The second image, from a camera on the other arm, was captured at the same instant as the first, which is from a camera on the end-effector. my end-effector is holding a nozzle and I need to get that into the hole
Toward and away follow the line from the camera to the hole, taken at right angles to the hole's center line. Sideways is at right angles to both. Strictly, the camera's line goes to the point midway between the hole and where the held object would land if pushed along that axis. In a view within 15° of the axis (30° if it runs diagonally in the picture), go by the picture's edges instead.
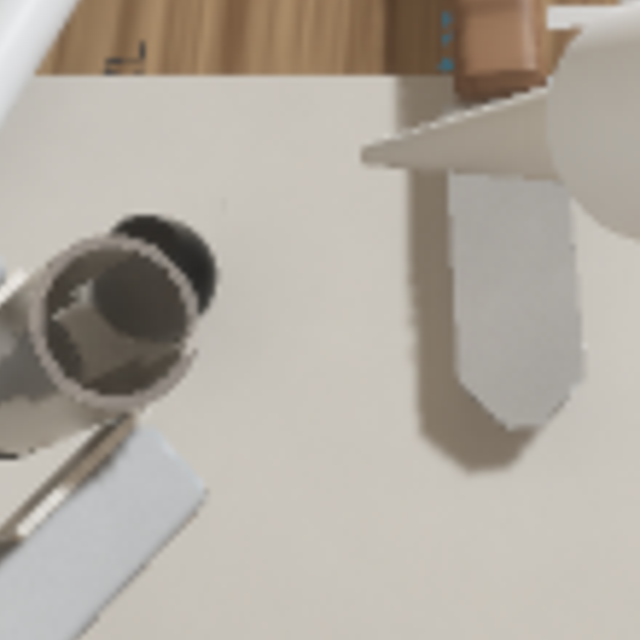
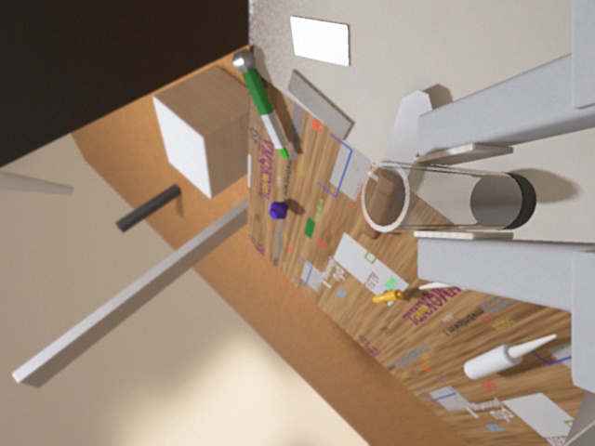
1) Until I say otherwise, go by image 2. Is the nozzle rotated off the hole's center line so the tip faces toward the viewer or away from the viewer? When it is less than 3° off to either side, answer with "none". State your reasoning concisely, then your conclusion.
If it were straight, the nozzle would be seen about 93° from end-on
It's seen about 87° from end-on
Its back end leans 93 - 87 = 6° toward the viewer, so its tip points away from the viewer
Final answer: Away

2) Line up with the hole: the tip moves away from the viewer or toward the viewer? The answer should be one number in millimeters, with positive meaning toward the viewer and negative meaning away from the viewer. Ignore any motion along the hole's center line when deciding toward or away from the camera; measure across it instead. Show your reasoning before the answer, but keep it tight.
Image 2: tip at (72, 191), hole at (383, 196)
Image 1: tip at (369, 155), hole at (116, 321)
Let g be the gap along the axis, d the offset away from image 2's camera, and s the offset downward in image 2
s ≈ 1.5 mm
In image 2 it looks 53.3 mm out along the axis: 0.75 g + 0.66 d - 0.01 s = 53.3
In image 1 it looks 23.3 mm out along the axis: 0.31 g + 0.94 d - 0.15 s = 23.3
Solving: g = 69.1 mm, d = 2.2 mm
Final answer: 2.2

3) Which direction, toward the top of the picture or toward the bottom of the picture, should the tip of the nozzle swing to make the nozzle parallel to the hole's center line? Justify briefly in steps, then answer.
Tip at (72, 191)
10 mm back along its center line: (1, 180)
If it were straight, that would be at (1, 188)
The difference has a component of 8.8 px toward the top of the picture
At about 6.18 px/mm, that's 8.8 / 6.18 = 1.4 mm
Its back end leans asin(1.4 / 10) = 8° that way, so its tip points toward the bottom of the picture
Final answer: Up
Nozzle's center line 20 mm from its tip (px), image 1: (479, 142)
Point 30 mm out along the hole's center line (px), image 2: (278, 191)
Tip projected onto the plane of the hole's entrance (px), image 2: (378, 201)
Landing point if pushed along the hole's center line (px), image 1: (121, 299)

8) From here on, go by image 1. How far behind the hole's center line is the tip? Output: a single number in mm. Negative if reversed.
1.7

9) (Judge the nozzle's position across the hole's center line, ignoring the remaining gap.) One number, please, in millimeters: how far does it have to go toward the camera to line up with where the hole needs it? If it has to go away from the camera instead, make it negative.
+1.7 mm
